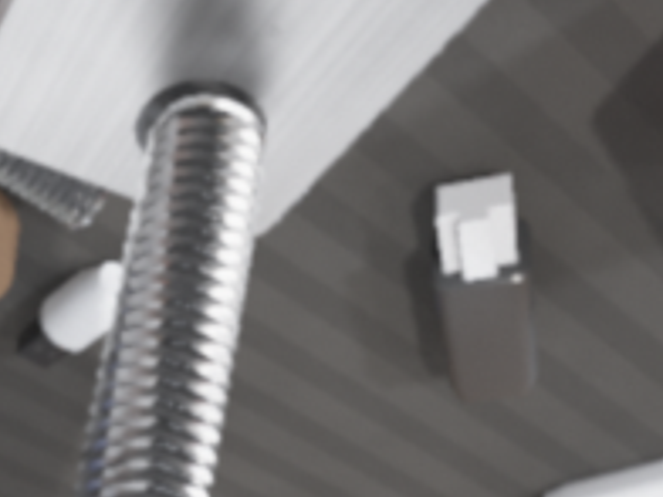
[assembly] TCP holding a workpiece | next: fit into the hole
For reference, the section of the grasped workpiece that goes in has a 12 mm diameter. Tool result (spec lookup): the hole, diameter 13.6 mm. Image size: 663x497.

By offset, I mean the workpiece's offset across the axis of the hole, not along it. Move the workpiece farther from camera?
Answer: Yes
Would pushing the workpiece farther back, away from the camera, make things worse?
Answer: No
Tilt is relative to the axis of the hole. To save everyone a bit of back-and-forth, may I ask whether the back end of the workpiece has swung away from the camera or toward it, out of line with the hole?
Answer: Toward
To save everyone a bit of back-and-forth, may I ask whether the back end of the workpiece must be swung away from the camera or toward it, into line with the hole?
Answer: Away
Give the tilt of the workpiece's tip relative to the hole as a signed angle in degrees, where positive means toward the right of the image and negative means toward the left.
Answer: +5.3°
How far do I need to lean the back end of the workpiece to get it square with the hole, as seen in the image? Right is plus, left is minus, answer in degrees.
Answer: 5.3°
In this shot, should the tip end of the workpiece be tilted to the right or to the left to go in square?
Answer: It should be tilted to the left.
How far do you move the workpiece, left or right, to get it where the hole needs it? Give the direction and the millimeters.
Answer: 0.9 mm left
